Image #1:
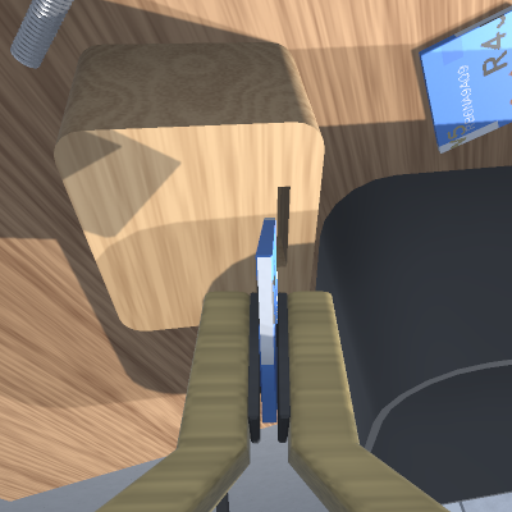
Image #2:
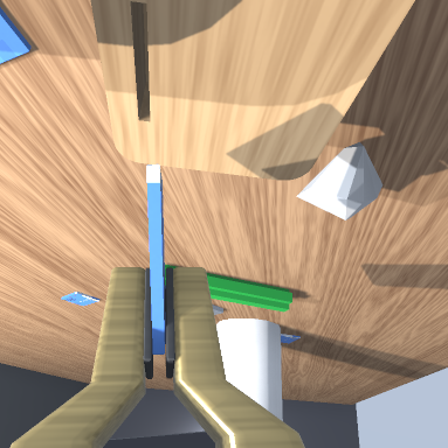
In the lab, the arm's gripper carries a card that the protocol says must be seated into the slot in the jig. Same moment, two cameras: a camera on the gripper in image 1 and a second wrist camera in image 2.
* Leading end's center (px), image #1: (271, 279)
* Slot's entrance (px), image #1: (282, 230)
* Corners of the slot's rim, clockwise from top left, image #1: (277, 186), (290, 186), (286, 266), (276, 267)
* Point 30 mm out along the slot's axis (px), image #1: (305, 334)
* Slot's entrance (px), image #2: (142, 71)
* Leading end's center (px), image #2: (155, 173)
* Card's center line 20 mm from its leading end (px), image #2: (158, 275)
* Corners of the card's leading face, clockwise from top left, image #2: (146, 164), (159, 163), (162, 180), (153, 180)
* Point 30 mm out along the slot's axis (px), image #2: (116, 196)
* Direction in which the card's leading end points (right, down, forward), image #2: [-0.02, -0.98, -0.18]
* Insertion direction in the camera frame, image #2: [0.10, -0.92, 0.37]
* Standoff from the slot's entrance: 20 mm
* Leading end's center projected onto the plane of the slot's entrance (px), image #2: (167, 98)
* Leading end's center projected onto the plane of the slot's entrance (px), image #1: (259, 213)

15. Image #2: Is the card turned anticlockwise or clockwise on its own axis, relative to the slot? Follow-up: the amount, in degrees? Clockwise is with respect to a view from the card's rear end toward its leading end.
0.0 degrees

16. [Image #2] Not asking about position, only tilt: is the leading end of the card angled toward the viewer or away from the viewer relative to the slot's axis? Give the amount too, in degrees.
30.9 degrees toward

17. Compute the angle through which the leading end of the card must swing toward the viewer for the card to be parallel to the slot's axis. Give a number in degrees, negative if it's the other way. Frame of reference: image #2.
-30.9

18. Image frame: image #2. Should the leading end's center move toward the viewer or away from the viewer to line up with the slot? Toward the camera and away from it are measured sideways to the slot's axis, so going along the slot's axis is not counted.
Toward

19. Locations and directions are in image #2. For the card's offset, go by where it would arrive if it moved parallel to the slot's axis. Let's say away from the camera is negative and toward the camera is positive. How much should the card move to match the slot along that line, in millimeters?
+5 mm

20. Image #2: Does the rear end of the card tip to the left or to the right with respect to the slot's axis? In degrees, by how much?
12.7 degrees right

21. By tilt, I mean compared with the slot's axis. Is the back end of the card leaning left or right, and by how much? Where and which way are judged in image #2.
Right, 12.7°

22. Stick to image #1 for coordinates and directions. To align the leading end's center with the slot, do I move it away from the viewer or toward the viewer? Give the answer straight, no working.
Away

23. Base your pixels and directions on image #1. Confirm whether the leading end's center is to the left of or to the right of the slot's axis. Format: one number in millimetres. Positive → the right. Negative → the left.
-4

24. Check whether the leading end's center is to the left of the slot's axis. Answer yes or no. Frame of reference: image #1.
Yes

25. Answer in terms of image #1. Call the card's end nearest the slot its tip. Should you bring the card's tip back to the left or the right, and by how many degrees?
The left, 2.8°
